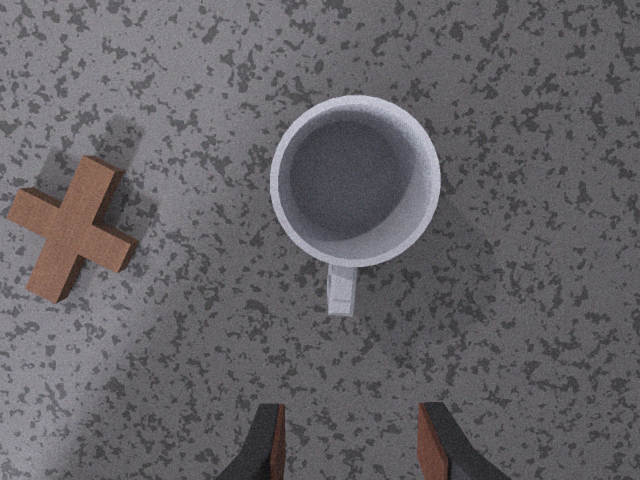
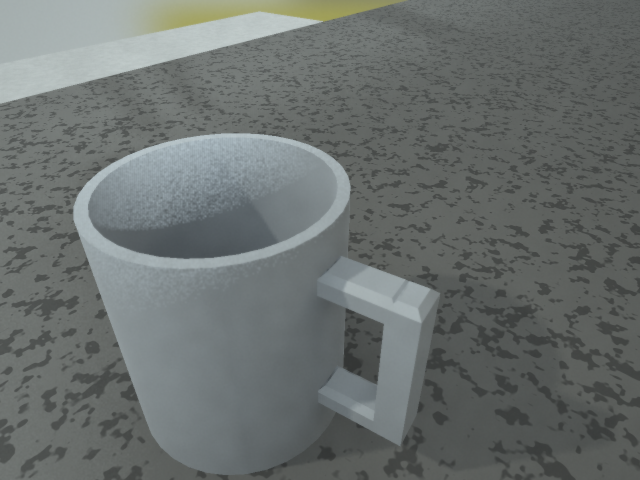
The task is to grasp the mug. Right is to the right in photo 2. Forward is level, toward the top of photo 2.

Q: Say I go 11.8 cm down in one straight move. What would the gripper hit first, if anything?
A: Nothing
